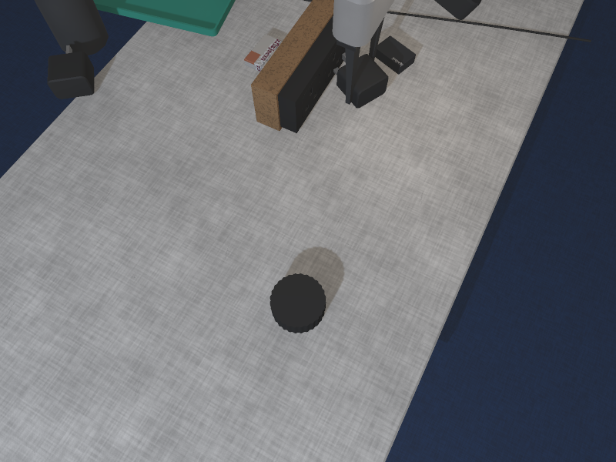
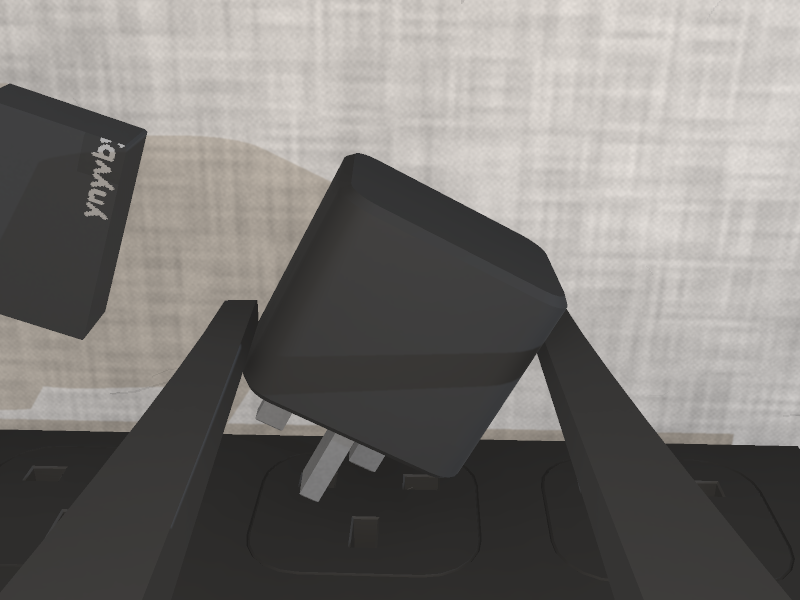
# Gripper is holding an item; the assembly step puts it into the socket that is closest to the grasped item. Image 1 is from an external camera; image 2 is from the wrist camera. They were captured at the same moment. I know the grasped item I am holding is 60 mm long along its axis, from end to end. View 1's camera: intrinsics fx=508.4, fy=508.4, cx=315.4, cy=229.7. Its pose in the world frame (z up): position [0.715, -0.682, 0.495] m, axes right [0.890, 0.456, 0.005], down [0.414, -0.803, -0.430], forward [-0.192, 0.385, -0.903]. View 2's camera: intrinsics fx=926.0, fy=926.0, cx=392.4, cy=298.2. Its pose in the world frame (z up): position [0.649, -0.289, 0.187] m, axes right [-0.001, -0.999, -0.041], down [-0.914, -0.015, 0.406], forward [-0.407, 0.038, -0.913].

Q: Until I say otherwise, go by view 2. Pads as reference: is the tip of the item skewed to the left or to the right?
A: Left
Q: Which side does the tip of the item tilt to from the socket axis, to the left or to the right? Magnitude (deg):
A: Left, 28°
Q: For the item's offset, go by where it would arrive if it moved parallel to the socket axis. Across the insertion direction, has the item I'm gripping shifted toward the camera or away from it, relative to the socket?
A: It has shifted away from the camera.
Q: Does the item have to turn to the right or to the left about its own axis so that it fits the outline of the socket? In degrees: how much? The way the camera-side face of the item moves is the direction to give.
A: Left, 2°
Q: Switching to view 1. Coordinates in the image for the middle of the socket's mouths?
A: (333, 61)
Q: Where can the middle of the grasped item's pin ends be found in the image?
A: (342, 59)
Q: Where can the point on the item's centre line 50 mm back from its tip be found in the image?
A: (367, 87)
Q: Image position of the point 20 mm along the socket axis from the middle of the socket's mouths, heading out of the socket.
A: (348, 67)
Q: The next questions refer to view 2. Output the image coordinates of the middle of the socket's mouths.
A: (366, 508)
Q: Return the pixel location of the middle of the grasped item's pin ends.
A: (312, 466)
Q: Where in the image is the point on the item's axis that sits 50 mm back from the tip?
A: (430, 265)
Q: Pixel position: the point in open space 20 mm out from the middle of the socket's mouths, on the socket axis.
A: (365, 423)
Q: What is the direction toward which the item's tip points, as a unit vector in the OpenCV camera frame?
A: [-0.47, 0.81, 0.34]
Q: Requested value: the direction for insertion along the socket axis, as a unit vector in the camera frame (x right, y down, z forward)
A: [0.00, 0.91, 0.41]
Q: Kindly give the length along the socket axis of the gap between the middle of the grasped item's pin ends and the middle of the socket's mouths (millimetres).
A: 6.9 mm
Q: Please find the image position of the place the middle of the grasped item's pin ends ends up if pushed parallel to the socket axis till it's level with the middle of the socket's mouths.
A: (313, 494)
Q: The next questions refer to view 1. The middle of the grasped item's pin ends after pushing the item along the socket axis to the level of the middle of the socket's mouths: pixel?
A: (337, 57)
